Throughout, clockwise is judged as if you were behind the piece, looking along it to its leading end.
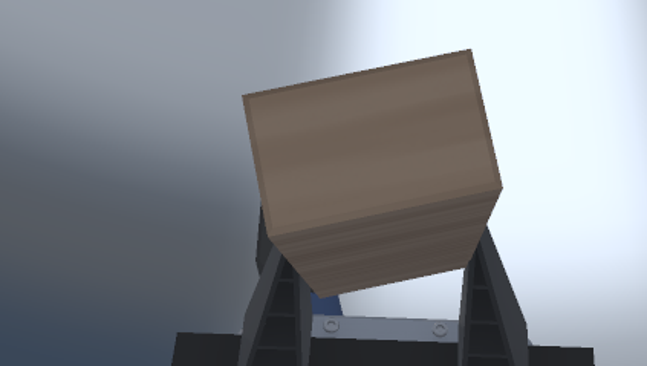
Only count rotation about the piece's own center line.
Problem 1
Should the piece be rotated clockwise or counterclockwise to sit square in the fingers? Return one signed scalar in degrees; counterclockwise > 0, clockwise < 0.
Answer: 14

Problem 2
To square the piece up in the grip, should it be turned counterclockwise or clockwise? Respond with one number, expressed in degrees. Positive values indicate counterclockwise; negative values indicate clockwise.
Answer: 14
